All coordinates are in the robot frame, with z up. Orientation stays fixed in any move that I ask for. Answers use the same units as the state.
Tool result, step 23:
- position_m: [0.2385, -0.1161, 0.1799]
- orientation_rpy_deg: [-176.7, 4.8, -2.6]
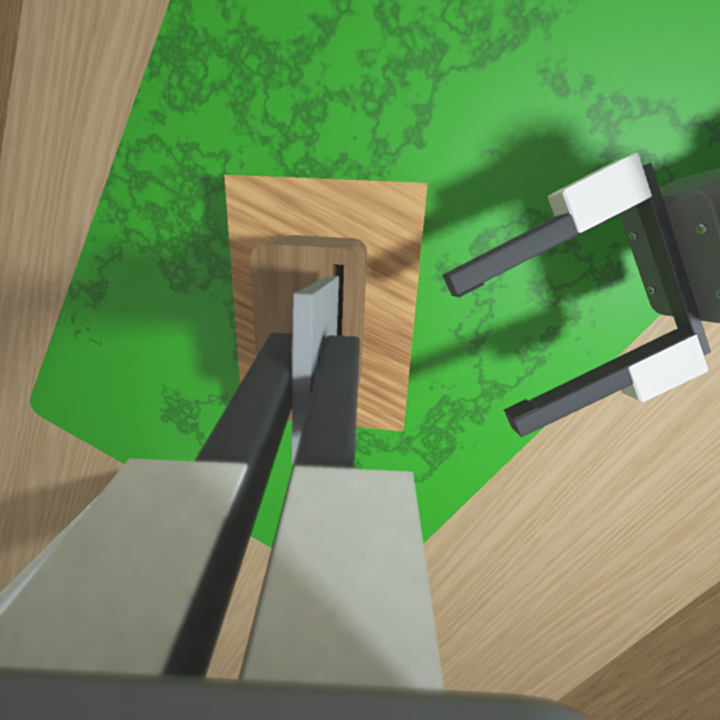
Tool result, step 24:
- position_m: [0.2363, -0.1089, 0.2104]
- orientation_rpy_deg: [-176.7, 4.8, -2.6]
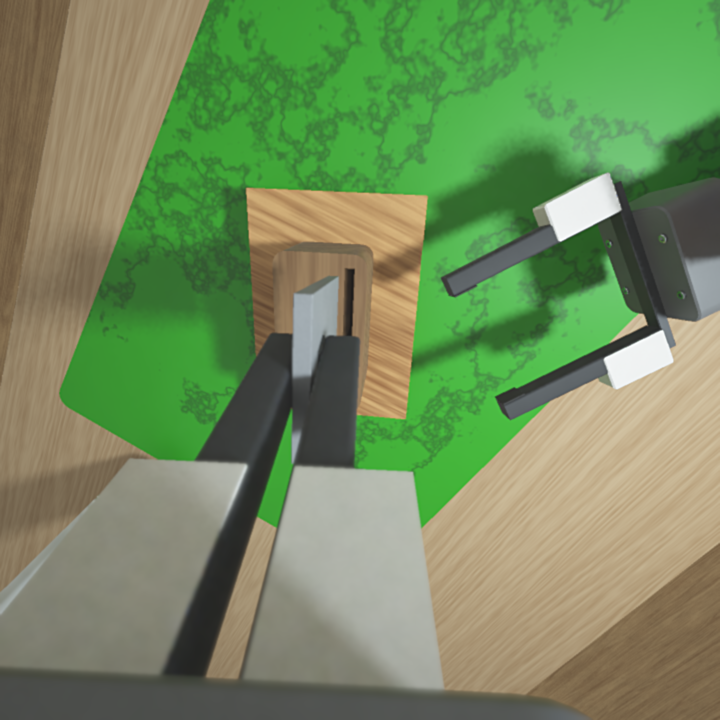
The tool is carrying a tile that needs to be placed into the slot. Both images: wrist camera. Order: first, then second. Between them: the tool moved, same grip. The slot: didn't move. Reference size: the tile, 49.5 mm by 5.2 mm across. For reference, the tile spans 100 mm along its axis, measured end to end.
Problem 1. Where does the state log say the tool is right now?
[0.2363, -0.1089, 0.2104]

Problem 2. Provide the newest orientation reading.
[-176.7, 4.8, -2.6]

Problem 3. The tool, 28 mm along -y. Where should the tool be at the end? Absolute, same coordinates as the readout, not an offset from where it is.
[0.2363, -0.1369, 0.2104]
